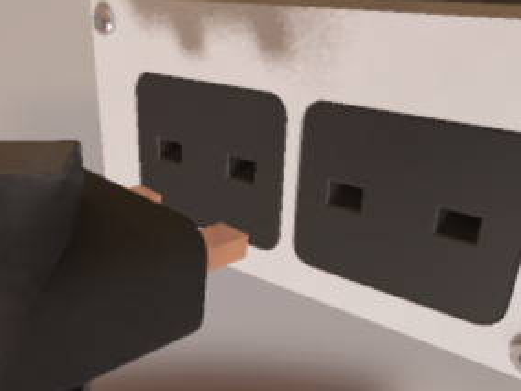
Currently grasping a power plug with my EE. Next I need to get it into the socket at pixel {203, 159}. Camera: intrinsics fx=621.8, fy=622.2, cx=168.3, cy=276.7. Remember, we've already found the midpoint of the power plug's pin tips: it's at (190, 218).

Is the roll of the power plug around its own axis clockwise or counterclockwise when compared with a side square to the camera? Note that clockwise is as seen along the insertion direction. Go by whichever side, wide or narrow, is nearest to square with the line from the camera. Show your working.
Across its tip, its midline runs from (190, 228) to (191, 207)
Square to the camera, that would run from (194, 228) to (187, 207)
So it's rolled about 31° clockwise
=> Clockwise
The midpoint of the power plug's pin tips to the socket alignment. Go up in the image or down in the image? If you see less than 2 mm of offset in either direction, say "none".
Up
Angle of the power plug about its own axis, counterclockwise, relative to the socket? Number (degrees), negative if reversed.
-2
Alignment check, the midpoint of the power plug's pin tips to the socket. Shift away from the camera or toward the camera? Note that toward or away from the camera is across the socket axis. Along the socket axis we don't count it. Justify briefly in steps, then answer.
Tip at (190, 218), socket at (203, 159)
Gap along the axis ≈ 30.6 mm
Pushed straight in, it lands at (287, 172)
Its miss has a component of 73.1 px toward the camera
Scale that way ≈ 3.47 px/mm
Offset = 73.1 / 3.47 = 21.1 mm
=> Away
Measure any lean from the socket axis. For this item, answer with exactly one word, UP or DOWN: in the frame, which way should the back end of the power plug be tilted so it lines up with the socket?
DOWN
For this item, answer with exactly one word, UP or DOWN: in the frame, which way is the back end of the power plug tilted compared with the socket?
UP
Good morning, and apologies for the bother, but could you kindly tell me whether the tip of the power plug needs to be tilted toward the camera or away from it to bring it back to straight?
Away
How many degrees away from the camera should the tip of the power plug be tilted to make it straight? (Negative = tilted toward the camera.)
3°
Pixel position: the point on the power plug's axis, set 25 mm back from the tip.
(72, 255)
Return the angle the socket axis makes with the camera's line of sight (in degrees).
44°
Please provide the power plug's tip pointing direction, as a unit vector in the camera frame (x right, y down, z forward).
[0.76, -0.29, 0.59]
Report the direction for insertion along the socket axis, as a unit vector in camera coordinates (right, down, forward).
[0.68, -0.37, 0.63]
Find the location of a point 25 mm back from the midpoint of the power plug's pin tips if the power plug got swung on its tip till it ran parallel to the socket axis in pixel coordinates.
(83, 269)
